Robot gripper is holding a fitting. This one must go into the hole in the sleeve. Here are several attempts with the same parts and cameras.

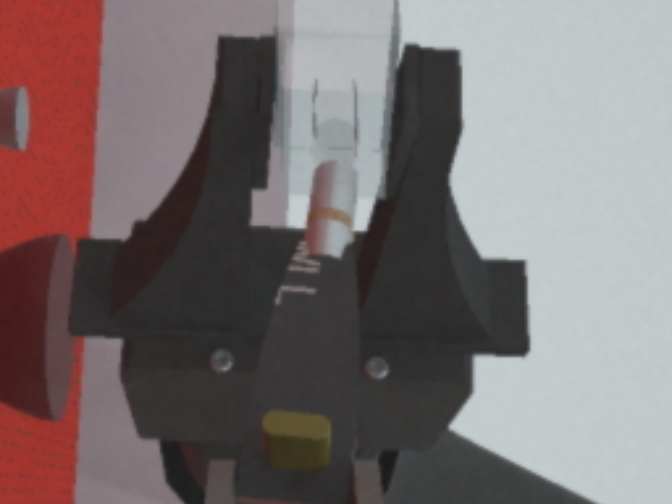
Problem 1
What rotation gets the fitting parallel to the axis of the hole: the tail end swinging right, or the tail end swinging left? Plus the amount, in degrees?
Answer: 5.6 deg right
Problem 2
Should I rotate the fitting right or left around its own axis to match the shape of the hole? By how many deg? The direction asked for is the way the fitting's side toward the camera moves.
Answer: 1.0 deg right
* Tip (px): (335, 181)
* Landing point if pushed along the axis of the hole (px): (335, 135)

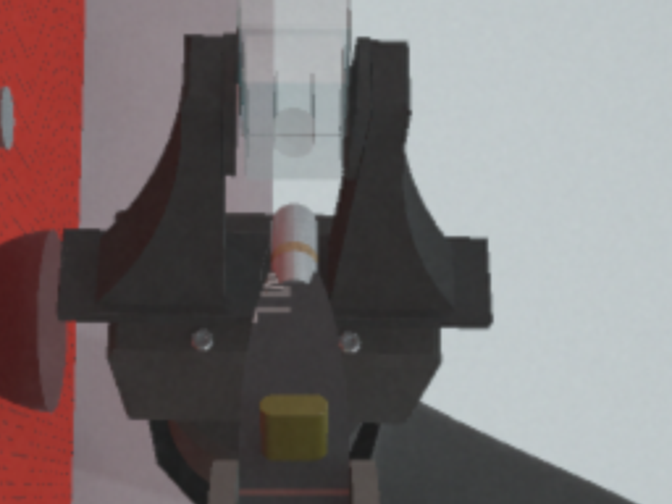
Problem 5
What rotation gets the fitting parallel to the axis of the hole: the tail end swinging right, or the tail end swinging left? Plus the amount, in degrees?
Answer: 0.0 deg
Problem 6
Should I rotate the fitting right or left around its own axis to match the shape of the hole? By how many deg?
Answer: 0.0 deg
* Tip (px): (294, 227)
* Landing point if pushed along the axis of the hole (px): (294, 133)

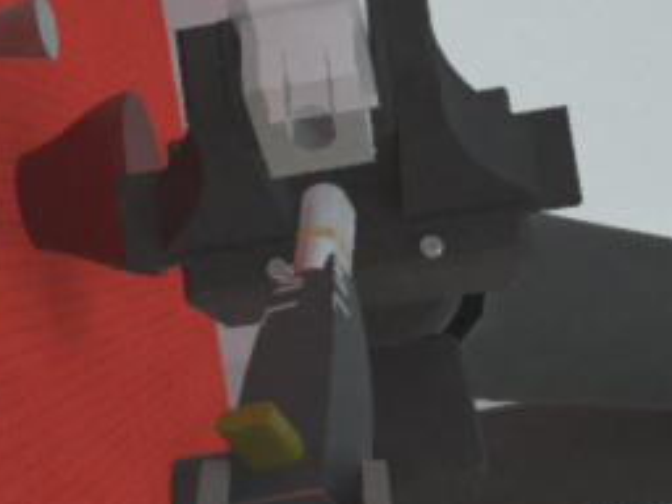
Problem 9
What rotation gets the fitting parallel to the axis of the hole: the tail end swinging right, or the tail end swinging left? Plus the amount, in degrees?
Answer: 7.6 deg right
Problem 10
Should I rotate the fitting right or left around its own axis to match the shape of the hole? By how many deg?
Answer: 14.9 deg right
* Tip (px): (329, 206)
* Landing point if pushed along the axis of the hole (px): (324, 147)

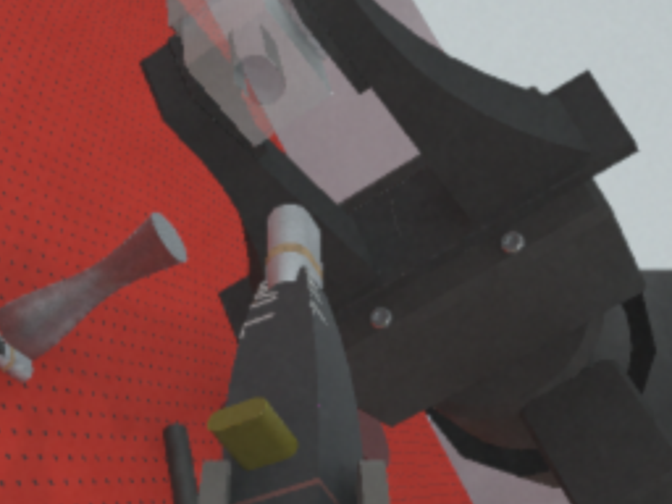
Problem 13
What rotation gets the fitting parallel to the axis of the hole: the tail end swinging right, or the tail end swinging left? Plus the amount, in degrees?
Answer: 7.4 deg right
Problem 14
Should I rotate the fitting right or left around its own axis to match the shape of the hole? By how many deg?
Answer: 7.7 deg left
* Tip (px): (294, 227)
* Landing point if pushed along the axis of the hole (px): (272, 124)
